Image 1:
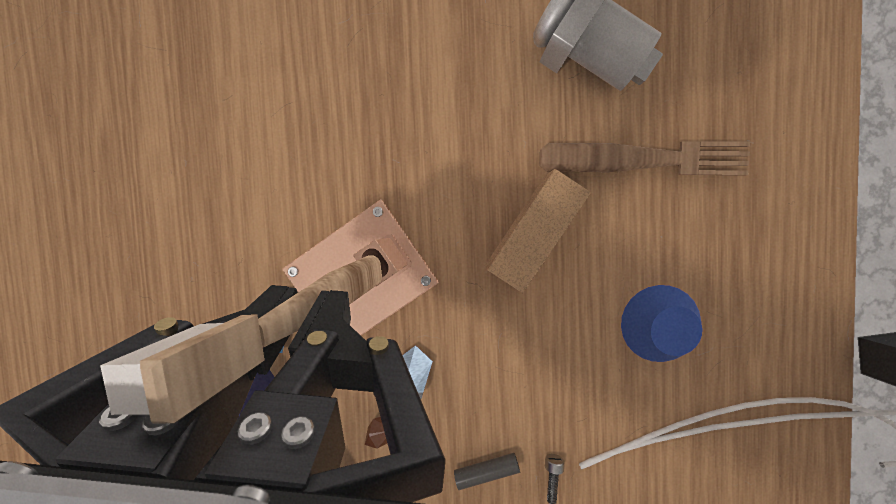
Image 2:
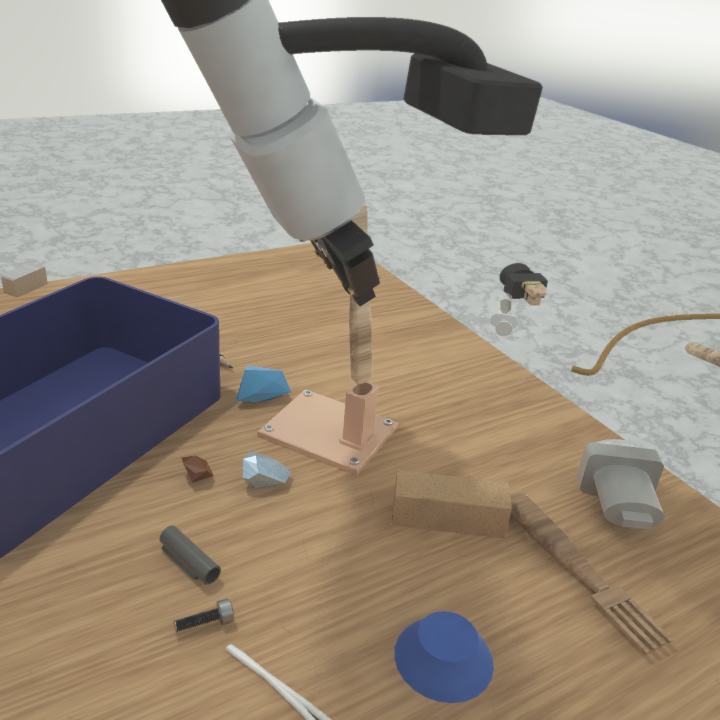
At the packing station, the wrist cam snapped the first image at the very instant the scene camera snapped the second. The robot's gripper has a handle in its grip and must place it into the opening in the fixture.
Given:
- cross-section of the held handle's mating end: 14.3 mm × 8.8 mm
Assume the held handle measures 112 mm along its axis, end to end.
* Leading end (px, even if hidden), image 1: (374, 268)
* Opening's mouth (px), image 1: (375, 263)
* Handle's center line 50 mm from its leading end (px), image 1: (326, 296)
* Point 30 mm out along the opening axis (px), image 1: (357, 270)
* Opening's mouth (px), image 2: (362, 388)
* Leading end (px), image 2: (361, 381)
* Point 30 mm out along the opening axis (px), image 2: (366, 347)
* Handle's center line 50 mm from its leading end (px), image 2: (359, 307)
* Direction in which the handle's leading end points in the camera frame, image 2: [0.03, 0.88, 0.47]
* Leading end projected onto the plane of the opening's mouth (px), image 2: (361, 390)
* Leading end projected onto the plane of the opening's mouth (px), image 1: (378, 267)
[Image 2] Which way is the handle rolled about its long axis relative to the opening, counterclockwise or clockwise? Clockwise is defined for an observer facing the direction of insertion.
Clockwise
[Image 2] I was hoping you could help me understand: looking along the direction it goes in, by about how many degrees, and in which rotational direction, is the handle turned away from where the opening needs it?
30° clockwise
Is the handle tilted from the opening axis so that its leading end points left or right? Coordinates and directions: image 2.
Right
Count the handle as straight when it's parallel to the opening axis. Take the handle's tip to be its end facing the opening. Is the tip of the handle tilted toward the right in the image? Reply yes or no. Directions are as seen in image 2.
yes
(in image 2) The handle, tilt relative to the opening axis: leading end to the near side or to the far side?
Near side
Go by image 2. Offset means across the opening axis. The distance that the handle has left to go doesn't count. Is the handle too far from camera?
No
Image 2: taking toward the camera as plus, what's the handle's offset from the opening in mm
+2 mm
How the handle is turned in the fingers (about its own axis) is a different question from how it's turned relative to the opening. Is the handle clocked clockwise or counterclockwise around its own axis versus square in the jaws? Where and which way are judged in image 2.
Counterclockwise
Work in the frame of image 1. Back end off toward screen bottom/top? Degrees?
Toward screen bottom, 4°
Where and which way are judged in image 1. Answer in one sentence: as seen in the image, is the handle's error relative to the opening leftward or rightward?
Its error is rightward.
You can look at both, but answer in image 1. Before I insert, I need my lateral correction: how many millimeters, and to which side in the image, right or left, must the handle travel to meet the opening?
2 mm, left
